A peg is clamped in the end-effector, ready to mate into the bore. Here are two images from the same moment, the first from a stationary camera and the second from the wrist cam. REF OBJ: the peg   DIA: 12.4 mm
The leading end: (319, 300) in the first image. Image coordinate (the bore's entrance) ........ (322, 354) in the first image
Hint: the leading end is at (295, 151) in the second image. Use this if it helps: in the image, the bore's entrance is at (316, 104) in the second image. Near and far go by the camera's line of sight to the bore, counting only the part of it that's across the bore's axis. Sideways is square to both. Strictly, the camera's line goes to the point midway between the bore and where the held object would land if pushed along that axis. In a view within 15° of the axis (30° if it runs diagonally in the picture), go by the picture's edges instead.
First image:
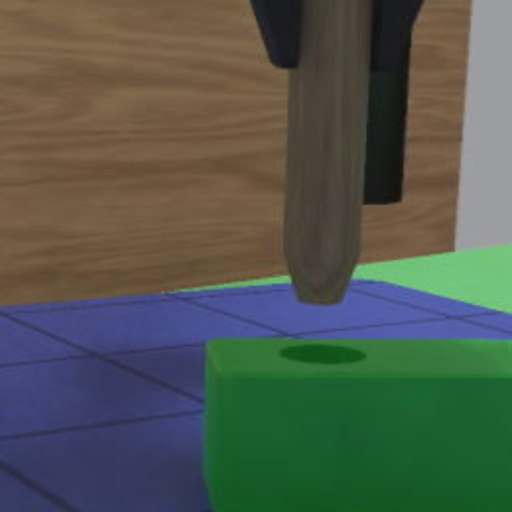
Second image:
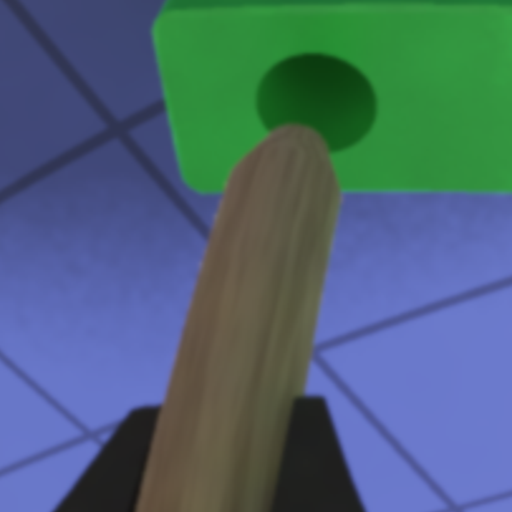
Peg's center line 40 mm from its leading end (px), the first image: (330, 43)
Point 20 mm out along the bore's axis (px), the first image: (328, 231)
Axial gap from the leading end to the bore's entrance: 9 mm
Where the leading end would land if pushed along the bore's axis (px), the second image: (308, 104)
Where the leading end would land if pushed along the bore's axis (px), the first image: (317, 354)

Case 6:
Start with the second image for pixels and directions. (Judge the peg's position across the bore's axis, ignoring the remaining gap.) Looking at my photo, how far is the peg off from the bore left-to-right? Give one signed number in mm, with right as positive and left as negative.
-1 mm

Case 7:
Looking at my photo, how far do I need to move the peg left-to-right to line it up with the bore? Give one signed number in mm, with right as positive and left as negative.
+1 mm
